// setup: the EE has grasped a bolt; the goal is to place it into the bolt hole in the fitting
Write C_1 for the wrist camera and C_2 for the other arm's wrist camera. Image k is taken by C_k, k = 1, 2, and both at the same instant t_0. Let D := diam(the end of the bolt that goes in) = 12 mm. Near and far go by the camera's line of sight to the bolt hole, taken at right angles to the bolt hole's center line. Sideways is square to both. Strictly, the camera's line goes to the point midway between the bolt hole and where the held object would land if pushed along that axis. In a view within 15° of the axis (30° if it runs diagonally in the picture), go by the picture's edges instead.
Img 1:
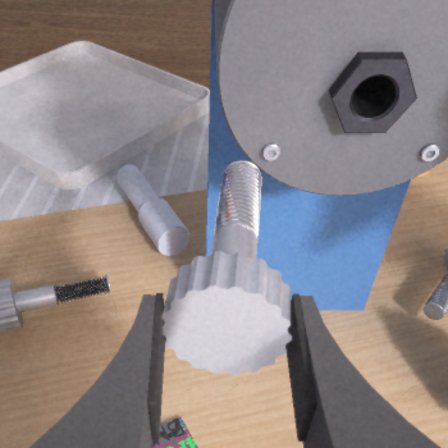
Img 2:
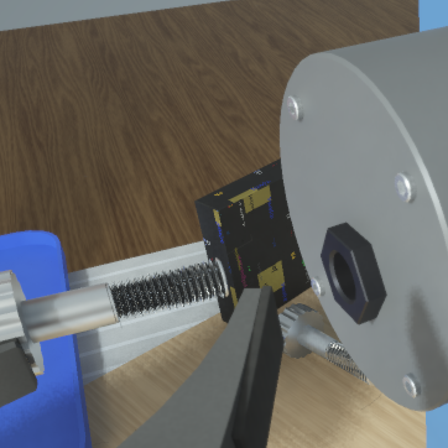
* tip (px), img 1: [242, 177]
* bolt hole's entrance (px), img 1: [374, 99]
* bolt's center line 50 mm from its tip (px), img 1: [229, 291]
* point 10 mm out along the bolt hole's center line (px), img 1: [381, 115]
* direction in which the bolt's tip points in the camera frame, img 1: [0.12, -0.74, 0.67]
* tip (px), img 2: [223, 277]
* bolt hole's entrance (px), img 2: [342, 277]
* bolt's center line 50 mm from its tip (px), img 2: [38, 319]
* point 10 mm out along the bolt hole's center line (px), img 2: [306, 290]
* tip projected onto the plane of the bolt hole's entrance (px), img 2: [285, 256]
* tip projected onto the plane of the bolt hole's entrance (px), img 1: [239, 142]
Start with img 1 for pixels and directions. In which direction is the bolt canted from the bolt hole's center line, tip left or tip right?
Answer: right
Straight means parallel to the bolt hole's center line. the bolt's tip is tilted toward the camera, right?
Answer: no
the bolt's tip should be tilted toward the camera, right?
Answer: yes
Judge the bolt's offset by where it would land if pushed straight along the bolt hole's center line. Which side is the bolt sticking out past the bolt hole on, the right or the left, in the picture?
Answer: left
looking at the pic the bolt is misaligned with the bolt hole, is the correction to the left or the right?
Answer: to the right
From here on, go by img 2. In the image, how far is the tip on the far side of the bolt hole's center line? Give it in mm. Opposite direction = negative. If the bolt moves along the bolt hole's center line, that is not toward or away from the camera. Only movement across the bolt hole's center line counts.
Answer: 41.0
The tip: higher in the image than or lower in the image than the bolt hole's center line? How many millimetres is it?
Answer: higher, 10.4 mm
